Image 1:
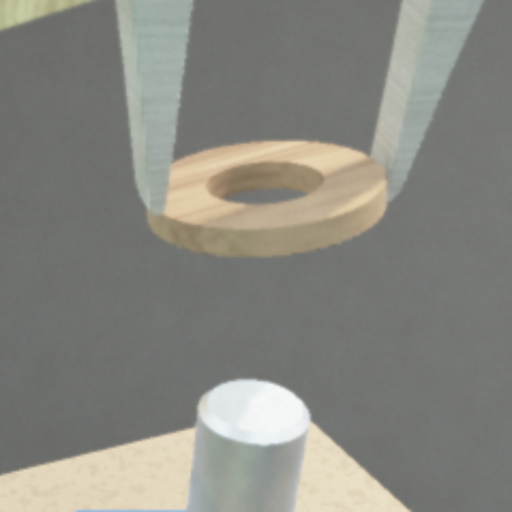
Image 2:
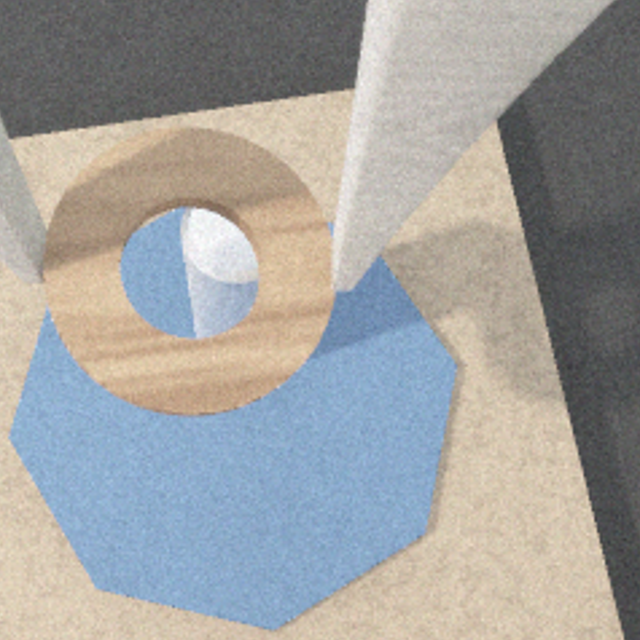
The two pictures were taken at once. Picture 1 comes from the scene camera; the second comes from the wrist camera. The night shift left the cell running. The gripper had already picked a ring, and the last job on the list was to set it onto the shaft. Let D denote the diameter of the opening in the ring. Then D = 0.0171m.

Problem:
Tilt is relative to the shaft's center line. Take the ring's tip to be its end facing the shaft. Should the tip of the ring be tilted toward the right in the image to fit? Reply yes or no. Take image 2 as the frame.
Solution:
yes
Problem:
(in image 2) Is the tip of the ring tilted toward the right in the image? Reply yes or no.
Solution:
no
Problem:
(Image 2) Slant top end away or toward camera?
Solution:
away
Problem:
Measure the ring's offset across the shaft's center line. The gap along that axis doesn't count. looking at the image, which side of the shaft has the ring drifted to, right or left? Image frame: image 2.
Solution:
left
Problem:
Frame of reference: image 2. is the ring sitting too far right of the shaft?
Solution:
no
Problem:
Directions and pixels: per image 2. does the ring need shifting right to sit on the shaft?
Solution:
yes
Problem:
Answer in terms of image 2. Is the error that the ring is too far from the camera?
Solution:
No
